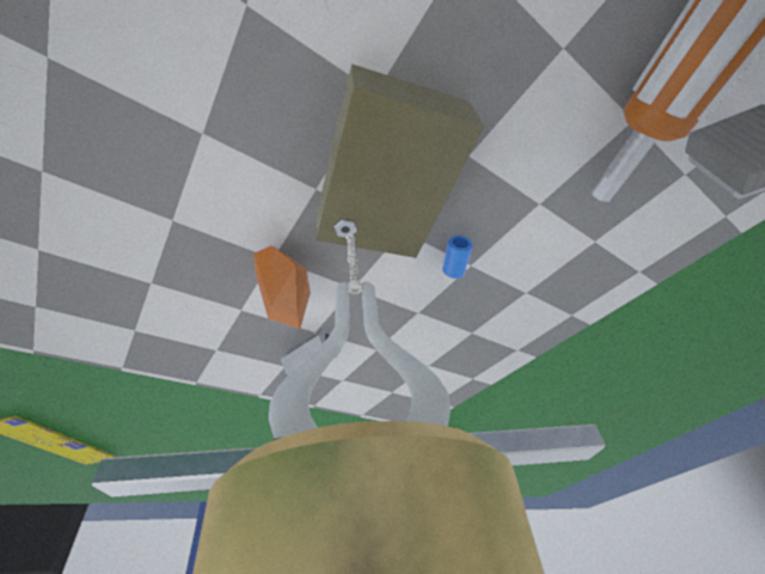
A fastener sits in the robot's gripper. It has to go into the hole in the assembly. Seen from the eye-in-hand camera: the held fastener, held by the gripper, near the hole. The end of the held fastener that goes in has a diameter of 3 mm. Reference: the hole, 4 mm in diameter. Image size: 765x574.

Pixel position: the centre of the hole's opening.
(345, 229)

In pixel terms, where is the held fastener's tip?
(350, 237)

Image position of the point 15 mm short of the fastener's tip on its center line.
(353, 265)

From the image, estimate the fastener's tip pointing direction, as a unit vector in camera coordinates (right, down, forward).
[-0.12, -0.76, 0.64]

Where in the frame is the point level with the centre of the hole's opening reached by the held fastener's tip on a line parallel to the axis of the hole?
(349, 215)

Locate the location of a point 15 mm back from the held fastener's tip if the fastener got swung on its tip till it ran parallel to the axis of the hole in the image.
(351, 264)

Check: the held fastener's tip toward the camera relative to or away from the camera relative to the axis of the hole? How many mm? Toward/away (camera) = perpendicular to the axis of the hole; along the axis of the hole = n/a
Toward, 7.4 mm

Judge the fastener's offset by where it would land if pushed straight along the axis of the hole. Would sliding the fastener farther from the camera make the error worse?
No

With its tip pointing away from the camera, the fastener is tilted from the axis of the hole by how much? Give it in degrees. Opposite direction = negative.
-2

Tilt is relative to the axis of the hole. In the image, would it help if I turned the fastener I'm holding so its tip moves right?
Yes

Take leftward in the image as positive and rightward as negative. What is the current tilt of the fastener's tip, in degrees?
2°

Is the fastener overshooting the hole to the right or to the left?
right
